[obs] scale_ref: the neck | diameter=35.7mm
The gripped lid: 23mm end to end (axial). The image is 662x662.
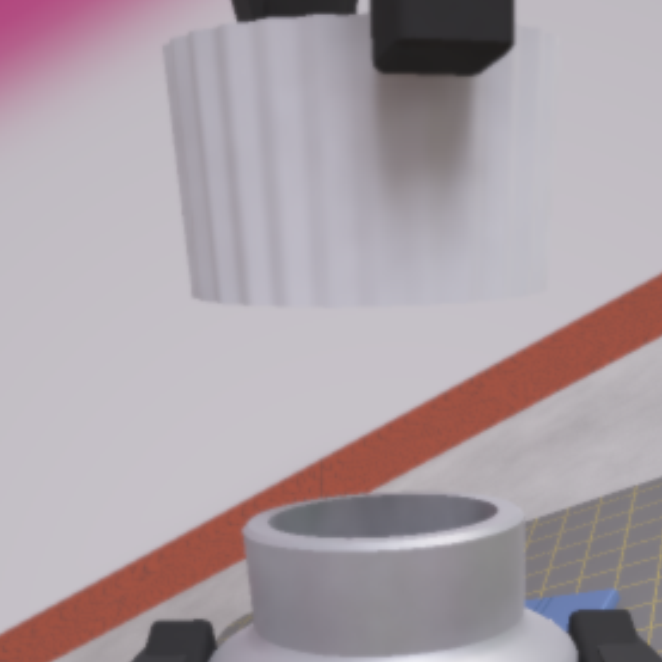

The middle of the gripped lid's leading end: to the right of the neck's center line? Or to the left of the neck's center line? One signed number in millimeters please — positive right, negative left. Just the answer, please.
0
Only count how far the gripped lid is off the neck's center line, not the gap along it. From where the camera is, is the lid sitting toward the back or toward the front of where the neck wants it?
back
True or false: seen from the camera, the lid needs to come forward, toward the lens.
True
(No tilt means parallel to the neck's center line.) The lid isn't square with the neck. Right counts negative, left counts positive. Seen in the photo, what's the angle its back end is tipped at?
-2°
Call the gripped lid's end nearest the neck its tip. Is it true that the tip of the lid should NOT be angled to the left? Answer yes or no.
yes
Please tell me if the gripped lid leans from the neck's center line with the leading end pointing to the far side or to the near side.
Far side
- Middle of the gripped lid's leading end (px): (370, 290)
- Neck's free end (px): (383, 513)
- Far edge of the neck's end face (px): (381, 492)
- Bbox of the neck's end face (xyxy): [248, 491, 517, 543]
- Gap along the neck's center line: 26 mm
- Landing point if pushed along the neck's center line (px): (382, 509)
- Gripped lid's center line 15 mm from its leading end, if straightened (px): (361, 145)
